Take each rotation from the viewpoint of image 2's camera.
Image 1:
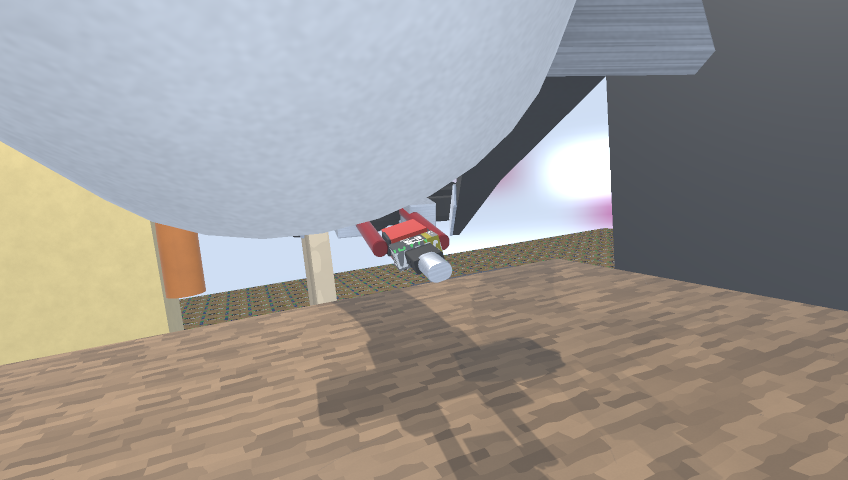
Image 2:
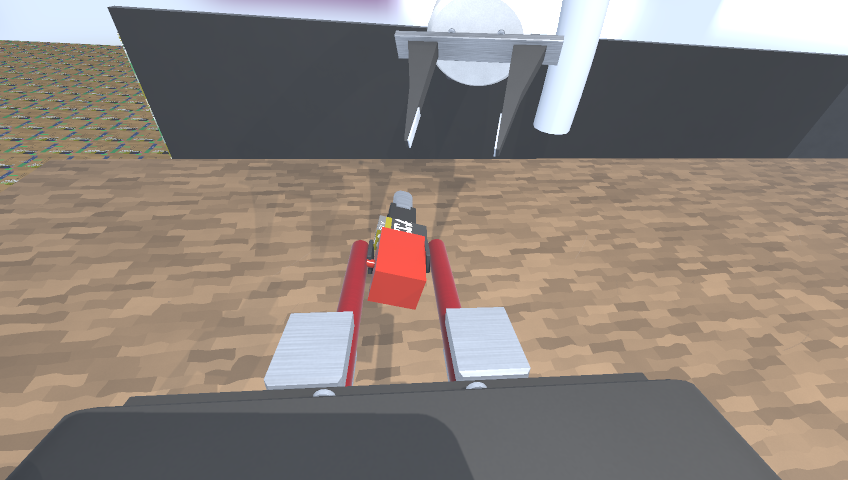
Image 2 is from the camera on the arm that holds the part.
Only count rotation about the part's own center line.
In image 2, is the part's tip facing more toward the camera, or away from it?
Away
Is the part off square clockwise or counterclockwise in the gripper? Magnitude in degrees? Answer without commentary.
Clockwise, 14.2°
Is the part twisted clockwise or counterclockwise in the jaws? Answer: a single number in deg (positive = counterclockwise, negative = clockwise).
-14.2
